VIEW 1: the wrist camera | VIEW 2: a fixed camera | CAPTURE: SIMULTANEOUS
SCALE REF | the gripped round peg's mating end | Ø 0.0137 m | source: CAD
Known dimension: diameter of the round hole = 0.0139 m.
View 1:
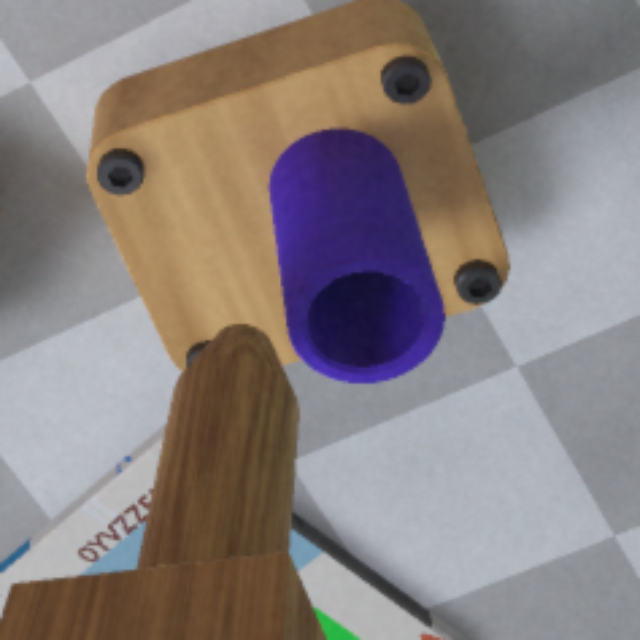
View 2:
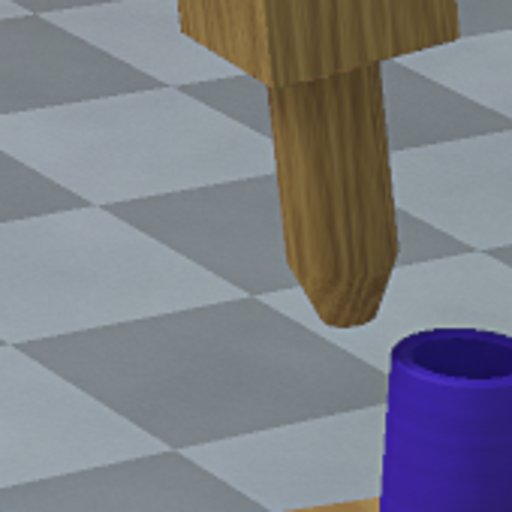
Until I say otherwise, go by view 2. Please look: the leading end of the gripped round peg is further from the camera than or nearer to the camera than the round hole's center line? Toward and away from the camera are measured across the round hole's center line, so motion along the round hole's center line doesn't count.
Nearer
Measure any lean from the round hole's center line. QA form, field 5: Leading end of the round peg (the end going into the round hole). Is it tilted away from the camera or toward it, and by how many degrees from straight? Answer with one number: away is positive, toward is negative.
2.6°
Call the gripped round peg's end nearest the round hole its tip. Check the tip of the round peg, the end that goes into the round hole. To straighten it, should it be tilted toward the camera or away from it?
Toward the camera
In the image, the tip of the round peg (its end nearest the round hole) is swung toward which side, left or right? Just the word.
right
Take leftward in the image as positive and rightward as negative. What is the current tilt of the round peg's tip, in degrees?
-9.2°
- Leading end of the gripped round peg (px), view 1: (243, 348)
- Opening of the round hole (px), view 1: (366, 323)
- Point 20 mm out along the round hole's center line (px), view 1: (398, 468)
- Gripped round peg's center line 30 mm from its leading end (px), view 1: (207, 602)
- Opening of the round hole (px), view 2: (467, 355)
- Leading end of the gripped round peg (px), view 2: (349, 316)
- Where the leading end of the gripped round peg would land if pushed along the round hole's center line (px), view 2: (346, 351)
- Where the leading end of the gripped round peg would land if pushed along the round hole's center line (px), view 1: (241, 318)
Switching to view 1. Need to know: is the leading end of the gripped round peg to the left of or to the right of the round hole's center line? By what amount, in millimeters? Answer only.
Left, 14 mm
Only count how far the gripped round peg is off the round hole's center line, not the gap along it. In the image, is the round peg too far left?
Yes
